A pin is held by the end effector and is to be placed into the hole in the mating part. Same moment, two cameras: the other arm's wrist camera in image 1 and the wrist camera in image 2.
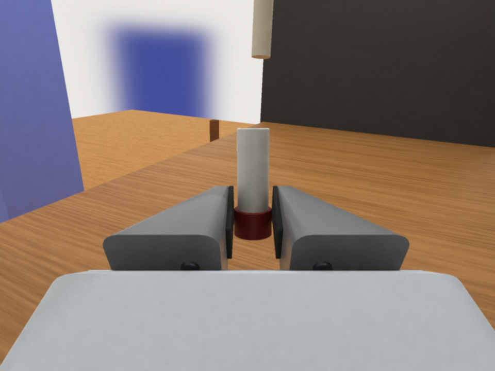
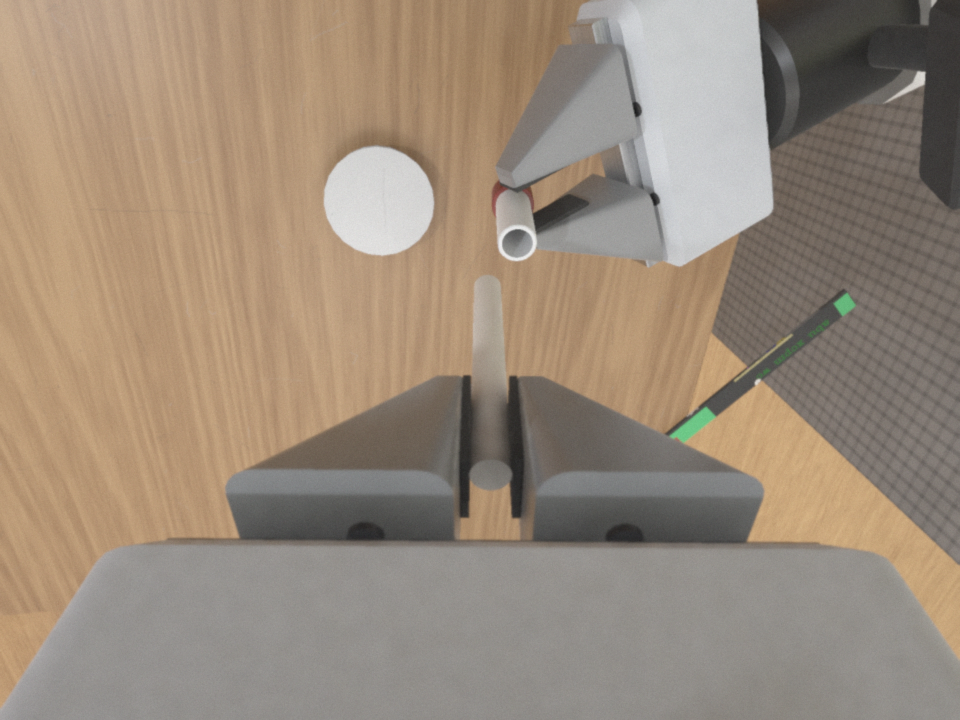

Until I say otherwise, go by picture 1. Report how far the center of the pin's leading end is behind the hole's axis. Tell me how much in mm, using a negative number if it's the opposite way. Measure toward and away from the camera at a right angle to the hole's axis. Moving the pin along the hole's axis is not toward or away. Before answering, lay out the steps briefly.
Picture 1: tip at [260, 57], hole at [253, 128]
Picture 2: tip at [487, 287], hole at [517, 243]
Let g be the gap along the axis, d the offset away from picture 1's camera, and s the offset to the right in picture 1
s ≈ 2.9 mm
In picture 1 it looks 28.6 mm out along the axis: 1.0 g + 0.01 d = 28.6
In picture 2 it looks -10.1 mm across the axis (right is positive): -0.98 d - 0.18 s = -10.1
Solving: g = 28.5 mm, d = 9.8 mm
Final answer: 9.8
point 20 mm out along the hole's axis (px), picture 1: [253, 75]
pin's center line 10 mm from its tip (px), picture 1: [262, 30]
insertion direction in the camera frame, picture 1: [0.00, 0.98, 0.19]
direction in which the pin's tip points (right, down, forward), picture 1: [-0.04, 0.98, 0.21]
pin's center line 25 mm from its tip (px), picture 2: [488, 330]
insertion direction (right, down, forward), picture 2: [0.00, -0.59, 0.81]
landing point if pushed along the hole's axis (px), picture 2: [486, 244]
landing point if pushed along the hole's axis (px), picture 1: [260, 127]
